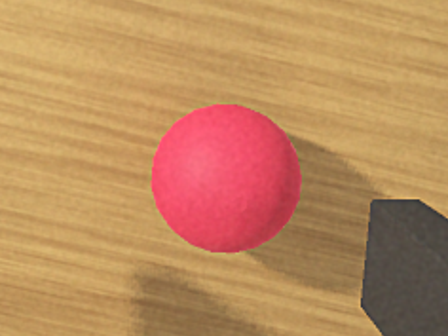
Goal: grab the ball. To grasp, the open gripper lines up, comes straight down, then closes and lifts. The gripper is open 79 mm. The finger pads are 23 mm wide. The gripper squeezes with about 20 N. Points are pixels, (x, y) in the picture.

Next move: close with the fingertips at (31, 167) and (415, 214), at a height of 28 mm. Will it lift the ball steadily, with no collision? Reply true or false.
false
